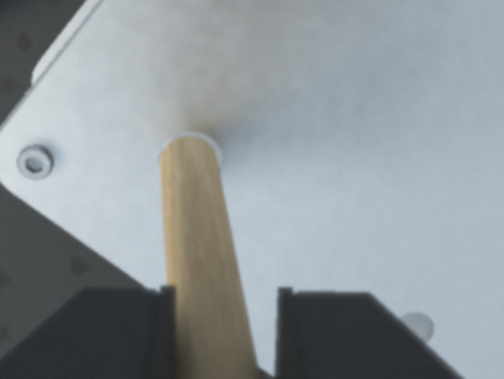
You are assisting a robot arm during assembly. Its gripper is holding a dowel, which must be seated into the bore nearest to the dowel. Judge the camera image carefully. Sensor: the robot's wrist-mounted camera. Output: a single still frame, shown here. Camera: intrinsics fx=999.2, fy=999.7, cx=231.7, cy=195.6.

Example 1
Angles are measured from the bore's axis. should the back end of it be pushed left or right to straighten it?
left
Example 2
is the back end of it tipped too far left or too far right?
right
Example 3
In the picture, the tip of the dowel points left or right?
left
